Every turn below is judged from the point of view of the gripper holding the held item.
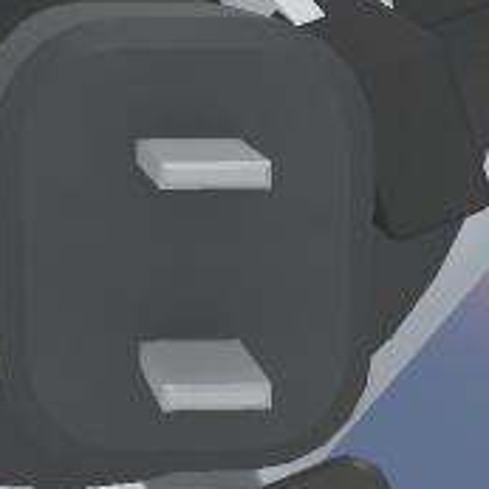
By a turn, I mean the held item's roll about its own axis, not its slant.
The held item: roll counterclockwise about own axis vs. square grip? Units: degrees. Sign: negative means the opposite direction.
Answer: 19.5
